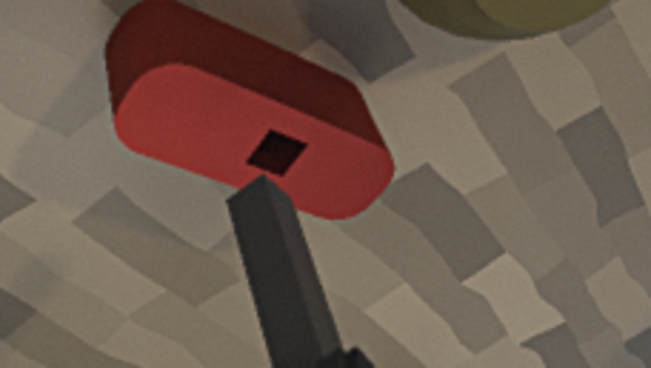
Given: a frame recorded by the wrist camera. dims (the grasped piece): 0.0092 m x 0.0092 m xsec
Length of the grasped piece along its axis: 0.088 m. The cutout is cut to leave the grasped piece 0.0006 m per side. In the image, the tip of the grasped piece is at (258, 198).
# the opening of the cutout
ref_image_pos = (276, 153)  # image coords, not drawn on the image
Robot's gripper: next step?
Turn the grasped piece 19° counterclockwise, as seen from its tail end. Shift the grasped piece 6.4 mm right and 10.6 mm away from the camera. Then guide it straight in.
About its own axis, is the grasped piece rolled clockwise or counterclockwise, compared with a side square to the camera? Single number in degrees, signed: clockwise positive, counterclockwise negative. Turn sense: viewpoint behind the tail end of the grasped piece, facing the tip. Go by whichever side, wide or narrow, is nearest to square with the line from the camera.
-25
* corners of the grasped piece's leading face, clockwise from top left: (225, 200), (263, 172), (291, 197), (254, 223)
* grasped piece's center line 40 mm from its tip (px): (308, 359)
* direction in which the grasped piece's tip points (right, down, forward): [-0.26, -0.76, 0.60]
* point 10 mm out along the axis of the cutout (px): (286, 182)
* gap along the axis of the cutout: 23.1 mm
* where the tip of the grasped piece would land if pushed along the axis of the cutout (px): (236, 127)
